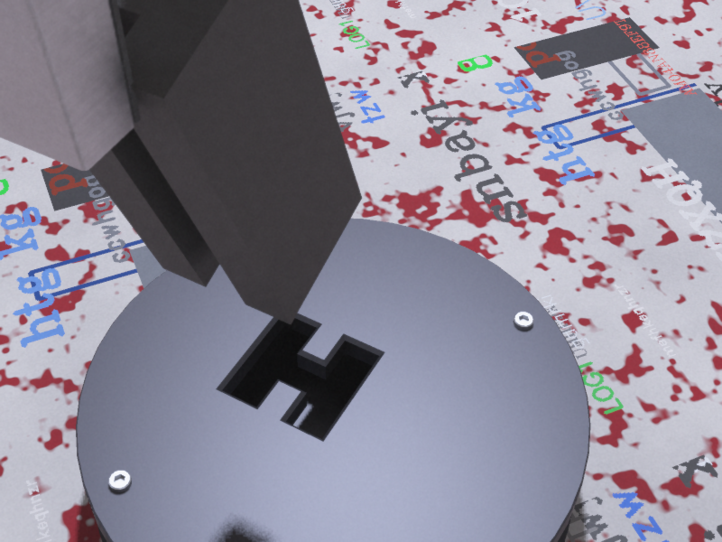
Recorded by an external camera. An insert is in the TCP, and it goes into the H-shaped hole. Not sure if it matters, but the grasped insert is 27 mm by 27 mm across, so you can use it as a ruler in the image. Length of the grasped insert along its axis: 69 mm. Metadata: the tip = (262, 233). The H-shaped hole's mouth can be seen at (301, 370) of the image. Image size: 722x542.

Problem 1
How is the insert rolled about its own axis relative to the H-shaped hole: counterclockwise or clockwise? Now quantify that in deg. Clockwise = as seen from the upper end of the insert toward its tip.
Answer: 0°
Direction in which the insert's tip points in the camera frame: [0.15, 0.42, 0.89]

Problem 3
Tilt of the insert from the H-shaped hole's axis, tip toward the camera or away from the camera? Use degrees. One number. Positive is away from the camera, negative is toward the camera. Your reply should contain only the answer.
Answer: 16

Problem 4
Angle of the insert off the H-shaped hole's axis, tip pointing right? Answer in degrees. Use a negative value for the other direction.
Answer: 11
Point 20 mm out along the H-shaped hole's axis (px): (299, 316)
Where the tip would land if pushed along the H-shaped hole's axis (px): (279, 439)
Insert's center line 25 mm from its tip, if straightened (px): (253, 126)
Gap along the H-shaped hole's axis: 67 mm

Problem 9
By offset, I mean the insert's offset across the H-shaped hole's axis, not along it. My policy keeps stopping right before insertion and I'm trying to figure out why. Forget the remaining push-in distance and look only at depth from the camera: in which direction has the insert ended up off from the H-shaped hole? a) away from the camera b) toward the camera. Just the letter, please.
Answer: b
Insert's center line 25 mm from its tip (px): (225, 162)
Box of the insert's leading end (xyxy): [164, 154, 361, 318]
